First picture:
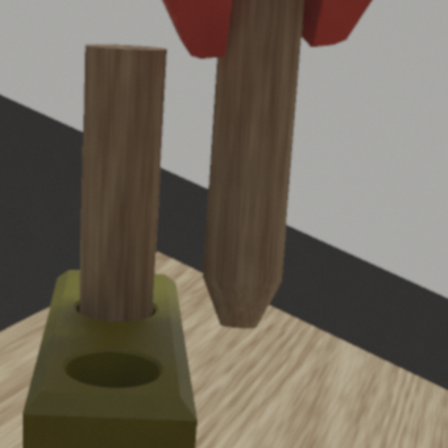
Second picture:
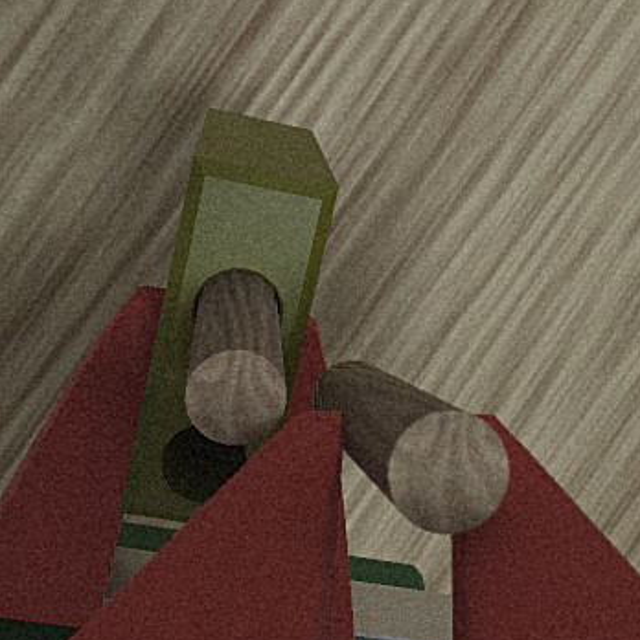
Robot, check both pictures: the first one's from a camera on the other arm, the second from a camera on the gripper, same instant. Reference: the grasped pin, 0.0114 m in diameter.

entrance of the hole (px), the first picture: [113, 367]
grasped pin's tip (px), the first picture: [238, 326]
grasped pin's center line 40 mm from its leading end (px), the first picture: [259, 38]
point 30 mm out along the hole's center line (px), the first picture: [122, 130]
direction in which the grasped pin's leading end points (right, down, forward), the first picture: [-0.05, 0.98, 0.17]
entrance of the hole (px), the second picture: [204, 464]
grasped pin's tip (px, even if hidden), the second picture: [345, 395]
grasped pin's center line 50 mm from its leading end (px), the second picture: [410, 443]
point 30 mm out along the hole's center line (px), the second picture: [196, 556]
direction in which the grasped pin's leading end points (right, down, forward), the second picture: [-0.21, 0.02, 0.98]
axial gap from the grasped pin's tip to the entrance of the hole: 1.0 mm
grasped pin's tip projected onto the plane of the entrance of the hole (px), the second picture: [345, 393]
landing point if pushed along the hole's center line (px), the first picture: [237, 332]
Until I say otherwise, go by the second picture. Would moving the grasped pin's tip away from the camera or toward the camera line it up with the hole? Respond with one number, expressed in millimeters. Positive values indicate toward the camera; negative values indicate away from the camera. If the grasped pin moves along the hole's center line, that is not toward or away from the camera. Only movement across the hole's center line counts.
-9.2
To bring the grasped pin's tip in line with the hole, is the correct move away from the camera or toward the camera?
away
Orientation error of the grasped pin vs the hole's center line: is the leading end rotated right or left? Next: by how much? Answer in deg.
left, 4 degrees
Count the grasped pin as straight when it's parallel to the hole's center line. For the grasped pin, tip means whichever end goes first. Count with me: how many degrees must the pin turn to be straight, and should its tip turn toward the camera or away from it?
13 degrees, toward the camera.
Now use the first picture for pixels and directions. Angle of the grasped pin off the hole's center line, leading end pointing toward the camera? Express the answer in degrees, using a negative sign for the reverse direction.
13
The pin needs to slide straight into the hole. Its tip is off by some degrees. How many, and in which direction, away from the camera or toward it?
13 degrees, toward the camera.
